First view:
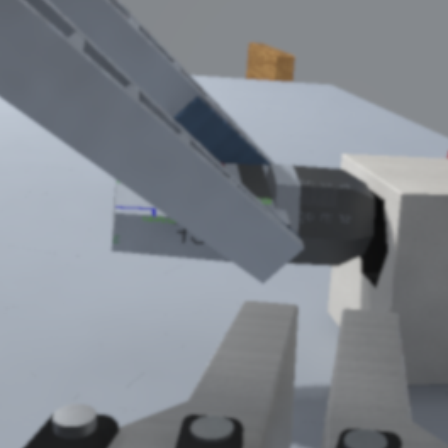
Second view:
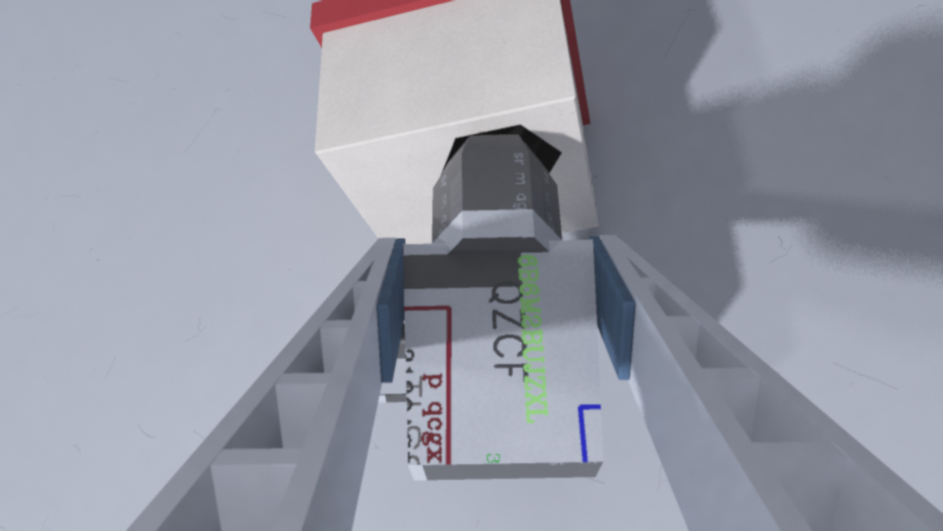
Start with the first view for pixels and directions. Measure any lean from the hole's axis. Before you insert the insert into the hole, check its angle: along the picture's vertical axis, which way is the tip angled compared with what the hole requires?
Down
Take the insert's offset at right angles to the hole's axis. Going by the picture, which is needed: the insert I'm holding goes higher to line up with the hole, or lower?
lower
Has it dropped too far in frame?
No
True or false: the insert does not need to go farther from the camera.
False
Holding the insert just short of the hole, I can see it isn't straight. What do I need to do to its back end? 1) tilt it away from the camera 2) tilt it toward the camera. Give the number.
2
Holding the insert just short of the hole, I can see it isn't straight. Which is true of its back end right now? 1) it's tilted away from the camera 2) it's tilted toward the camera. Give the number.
1
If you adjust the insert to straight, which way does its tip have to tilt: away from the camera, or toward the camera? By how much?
Away from the camera, 1.5 degrees
